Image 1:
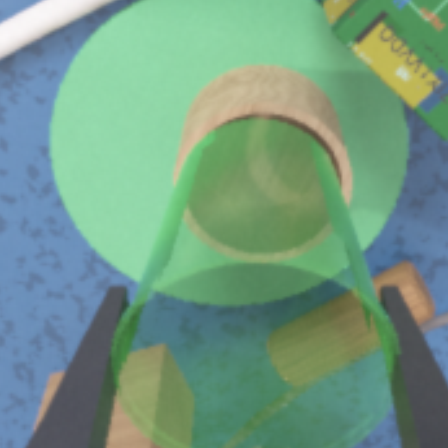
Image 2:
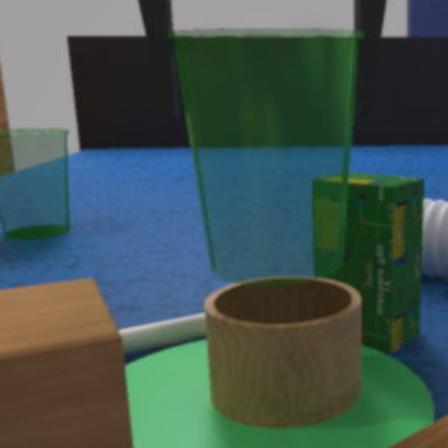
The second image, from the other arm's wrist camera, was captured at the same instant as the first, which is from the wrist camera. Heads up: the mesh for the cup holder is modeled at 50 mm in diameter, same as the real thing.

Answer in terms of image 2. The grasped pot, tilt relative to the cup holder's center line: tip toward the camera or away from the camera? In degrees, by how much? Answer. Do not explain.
Away, 2 degrees
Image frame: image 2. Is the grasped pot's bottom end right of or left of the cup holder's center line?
Left
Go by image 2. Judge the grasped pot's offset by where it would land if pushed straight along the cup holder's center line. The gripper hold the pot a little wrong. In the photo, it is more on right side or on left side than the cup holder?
Left side
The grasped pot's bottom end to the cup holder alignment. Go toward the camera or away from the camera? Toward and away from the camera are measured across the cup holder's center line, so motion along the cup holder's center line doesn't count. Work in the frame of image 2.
Toward
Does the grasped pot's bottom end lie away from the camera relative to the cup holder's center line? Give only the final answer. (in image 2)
Yes
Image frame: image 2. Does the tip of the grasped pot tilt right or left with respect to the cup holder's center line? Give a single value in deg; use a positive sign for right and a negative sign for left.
0
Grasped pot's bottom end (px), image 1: (257, 191)
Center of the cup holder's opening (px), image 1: (262, 186)
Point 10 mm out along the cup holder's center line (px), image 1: (263, 202)
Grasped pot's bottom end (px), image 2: (277, 263)
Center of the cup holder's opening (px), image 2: (283, 298)
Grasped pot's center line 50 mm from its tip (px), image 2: (271, 125)
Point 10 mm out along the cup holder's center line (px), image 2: (282, 272)
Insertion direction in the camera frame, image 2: [0.00, 0.97, 0.26]
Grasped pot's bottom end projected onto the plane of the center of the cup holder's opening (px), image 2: (278, 294)
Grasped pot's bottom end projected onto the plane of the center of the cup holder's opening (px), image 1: (257, 173)
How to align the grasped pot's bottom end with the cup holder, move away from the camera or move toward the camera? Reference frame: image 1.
Away
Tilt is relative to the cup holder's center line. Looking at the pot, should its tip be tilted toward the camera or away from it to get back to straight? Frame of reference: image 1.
away
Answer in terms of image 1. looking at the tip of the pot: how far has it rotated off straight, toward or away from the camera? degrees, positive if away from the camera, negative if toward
-2°
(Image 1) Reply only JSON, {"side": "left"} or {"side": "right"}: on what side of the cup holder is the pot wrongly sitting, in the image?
{"side": "left"}
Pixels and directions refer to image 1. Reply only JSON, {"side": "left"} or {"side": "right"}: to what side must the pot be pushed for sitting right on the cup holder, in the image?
{"side": "right"}
